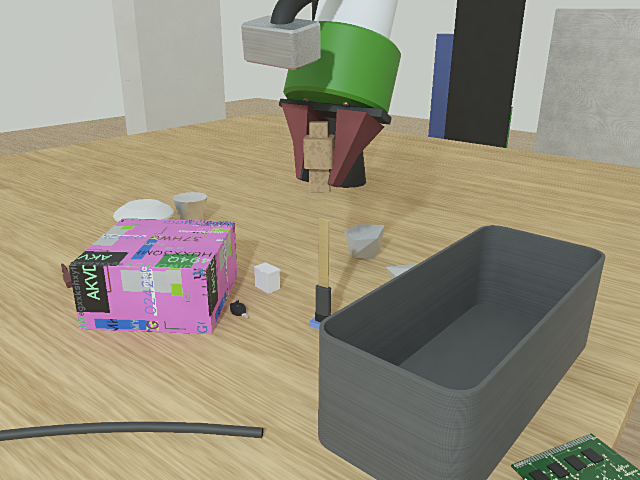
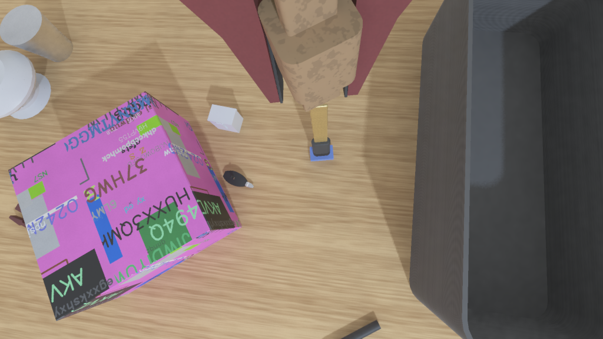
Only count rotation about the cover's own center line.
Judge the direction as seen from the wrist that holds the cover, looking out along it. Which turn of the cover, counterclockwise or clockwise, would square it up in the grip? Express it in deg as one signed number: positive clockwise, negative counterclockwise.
21
